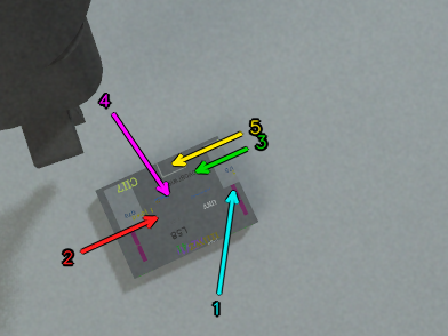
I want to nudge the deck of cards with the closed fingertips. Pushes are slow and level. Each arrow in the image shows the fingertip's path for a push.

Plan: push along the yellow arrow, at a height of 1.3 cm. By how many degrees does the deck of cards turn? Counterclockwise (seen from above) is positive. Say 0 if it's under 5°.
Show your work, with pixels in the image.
The push goes from [240, 133] to [174, 163].
In the image, it goes mostly left.
The center of mass is at [176, 207].
The push's line passes above the center of mass.
Pushing left, above the center of mass, turns it counterclockwise.
Answer: 23
